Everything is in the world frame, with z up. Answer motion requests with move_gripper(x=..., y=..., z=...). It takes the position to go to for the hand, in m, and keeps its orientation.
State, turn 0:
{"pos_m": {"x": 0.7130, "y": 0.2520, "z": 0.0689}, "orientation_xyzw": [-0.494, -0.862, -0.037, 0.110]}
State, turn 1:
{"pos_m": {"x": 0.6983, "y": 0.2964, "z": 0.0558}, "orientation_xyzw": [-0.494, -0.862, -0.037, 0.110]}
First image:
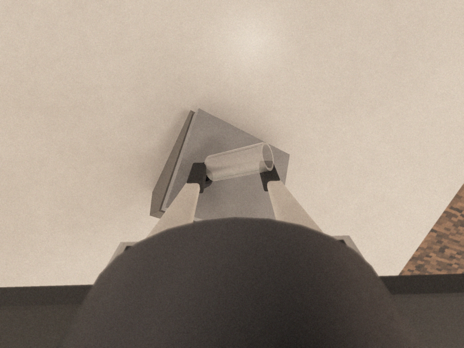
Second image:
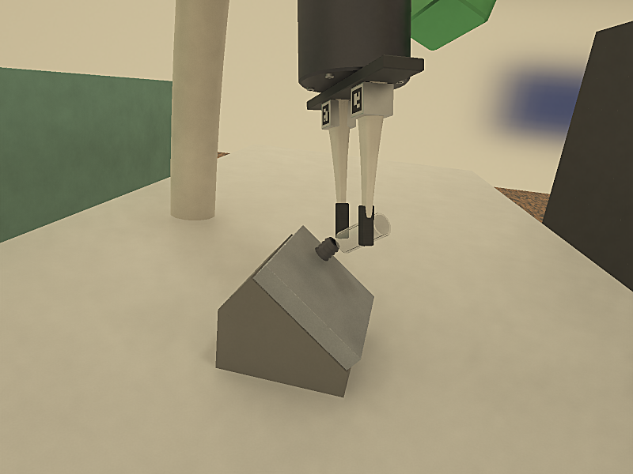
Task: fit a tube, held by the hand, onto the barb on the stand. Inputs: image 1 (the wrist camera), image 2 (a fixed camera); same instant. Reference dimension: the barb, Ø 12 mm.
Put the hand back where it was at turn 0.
move_gripper(x=0.7130, y=0.2520, z=0.0689)
